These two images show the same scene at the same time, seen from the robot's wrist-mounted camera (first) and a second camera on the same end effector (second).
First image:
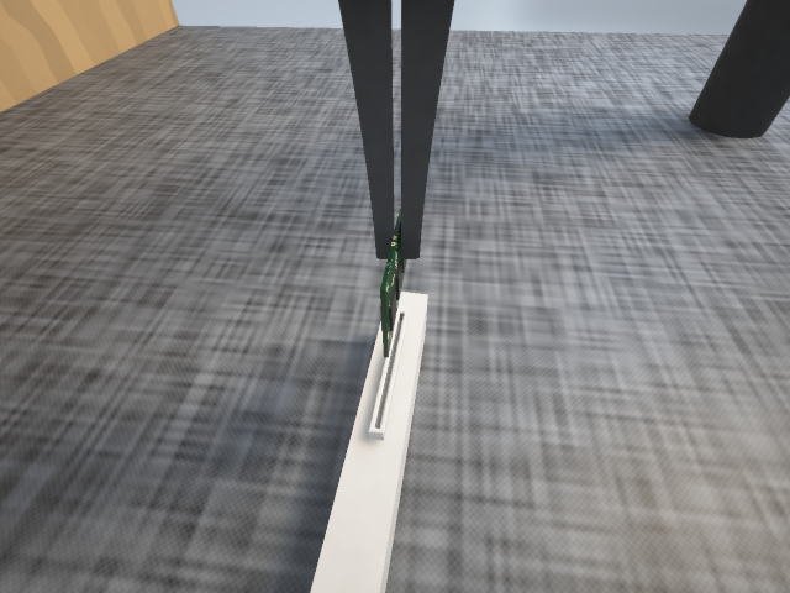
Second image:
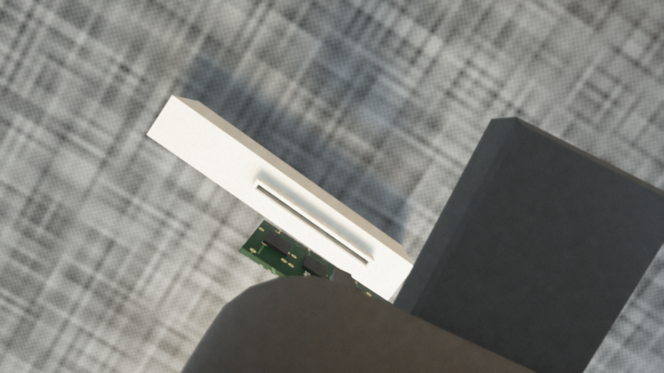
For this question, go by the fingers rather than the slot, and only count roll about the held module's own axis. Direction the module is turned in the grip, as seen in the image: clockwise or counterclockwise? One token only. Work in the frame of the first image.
clockwise
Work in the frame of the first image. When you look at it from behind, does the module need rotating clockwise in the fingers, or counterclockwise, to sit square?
counterclockwise
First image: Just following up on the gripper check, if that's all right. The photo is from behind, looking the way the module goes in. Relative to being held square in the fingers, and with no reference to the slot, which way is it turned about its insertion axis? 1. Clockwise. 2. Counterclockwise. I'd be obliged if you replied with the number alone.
1
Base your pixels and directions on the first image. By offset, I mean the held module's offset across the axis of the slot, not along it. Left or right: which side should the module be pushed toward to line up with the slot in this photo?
left
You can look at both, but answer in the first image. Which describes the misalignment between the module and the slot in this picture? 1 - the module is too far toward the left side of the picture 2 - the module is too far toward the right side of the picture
2
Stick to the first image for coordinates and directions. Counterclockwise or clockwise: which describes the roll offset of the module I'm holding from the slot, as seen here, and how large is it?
Counterclockwise, 2°.
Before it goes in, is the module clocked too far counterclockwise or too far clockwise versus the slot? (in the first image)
counterclockwise
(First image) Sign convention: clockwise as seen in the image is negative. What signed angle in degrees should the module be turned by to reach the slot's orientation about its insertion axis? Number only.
-2
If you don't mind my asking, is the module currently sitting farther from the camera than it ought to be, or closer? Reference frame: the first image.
farther
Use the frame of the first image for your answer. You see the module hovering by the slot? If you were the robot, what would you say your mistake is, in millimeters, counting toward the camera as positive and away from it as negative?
-11 mm
